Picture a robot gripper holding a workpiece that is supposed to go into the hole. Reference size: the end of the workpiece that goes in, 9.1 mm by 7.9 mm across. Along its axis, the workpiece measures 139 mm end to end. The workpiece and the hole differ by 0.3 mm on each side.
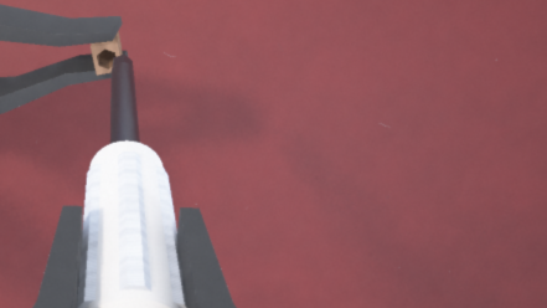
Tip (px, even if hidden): [122, 63]
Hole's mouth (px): [106, 59]
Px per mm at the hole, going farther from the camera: 2.1
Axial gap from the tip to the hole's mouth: 16.0 mm
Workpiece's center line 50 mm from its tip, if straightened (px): [124, 120]
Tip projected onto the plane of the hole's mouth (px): [121, 50]

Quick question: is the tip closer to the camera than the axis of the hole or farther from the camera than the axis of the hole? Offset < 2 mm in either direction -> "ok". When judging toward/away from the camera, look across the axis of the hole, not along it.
Closer

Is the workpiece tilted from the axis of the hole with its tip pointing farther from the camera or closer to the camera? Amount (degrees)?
Farther, 0.4°

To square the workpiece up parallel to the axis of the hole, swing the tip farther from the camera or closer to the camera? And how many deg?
Closer, 0.4°

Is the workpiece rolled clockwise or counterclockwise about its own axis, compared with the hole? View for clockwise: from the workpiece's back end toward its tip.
Clockwise

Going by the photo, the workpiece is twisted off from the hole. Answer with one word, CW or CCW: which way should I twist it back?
CCW

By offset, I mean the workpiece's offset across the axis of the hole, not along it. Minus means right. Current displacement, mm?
-6.6 mm
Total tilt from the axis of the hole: 0.4°
